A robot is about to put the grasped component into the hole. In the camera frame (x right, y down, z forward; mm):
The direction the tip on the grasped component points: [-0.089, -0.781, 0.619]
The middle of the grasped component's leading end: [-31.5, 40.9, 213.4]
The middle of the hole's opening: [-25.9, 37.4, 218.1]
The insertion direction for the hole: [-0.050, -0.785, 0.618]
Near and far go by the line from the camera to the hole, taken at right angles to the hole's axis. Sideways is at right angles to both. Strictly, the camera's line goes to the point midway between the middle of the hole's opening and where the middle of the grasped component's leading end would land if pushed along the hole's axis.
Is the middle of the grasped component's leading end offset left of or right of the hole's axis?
left
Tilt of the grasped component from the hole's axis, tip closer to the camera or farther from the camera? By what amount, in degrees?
0°
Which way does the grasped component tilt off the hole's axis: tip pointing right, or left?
left
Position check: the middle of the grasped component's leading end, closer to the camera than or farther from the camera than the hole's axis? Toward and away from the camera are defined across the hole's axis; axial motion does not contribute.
closer
